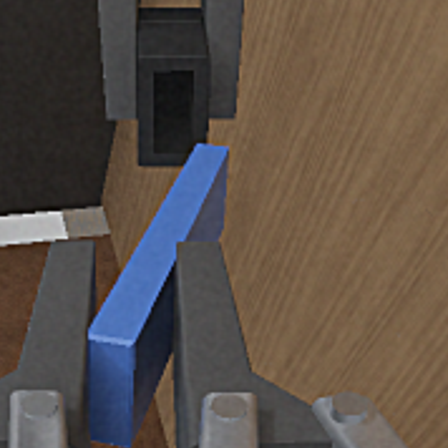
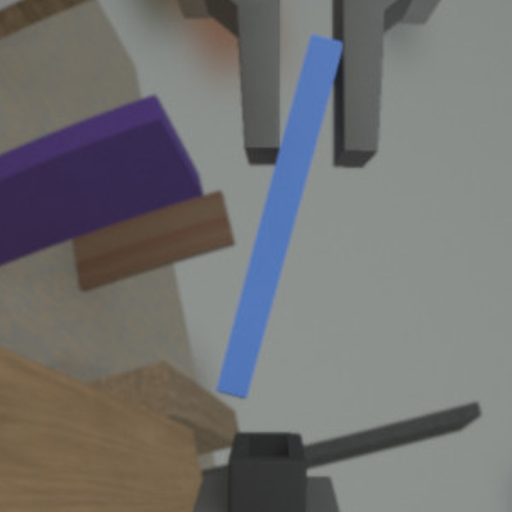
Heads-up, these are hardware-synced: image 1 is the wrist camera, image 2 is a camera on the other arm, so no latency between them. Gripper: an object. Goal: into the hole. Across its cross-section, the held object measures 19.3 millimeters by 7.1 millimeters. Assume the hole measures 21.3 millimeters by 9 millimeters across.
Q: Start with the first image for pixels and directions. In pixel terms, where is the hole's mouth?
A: [173, 113]

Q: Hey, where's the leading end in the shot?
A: [211, 185]

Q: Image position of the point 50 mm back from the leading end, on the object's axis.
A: [160, 291]

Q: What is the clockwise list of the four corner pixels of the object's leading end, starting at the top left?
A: [200, 145], [226, 148], [221, 223], [196, 220]

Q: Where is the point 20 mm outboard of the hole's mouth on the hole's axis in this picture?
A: [176, 158]

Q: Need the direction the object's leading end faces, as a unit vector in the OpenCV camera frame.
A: [0.28, -0.34, 0.90]

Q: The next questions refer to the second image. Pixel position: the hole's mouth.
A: [267, 445]

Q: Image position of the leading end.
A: [234, 383]

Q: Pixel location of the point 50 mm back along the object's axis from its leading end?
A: [289, 180]

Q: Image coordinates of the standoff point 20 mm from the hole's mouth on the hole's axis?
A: [269, 357]

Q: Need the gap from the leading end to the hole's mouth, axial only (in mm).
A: 12.4 mm

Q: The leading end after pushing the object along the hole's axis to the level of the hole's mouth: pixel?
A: [234, 433]

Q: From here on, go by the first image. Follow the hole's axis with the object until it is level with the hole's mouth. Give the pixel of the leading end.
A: [207, 157]

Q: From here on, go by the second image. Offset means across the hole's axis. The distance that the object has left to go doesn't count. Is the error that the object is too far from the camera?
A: Yes

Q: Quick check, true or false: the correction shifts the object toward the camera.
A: True

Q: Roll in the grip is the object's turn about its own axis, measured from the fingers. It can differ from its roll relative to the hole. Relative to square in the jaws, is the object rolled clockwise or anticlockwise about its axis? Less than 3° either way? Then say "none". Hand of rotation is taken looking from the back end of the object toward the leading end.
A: none

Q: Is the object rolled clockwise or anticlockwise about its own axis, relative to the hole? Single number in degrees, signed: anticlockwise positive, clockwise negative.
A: -1

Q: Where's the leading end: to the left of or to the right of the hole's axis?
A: left

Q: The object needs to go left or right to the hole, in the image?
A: Right

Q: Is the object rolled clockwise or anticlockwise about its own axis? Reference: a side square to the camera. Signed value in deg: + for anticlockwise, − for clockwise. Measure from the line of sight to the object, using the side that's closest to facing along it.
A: 0

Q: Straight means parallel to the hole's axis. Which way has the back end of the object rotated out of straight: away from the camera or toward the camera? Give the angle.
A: Toward the camera, 10°

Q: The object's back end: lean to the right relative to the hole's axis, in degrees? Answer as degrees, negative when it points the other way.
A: 14

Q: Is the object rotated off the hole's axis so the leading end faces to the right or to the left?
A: left

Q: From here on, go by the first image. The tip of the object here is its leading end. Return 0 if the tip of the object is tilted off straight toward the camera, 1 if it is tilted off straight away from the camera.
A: 1
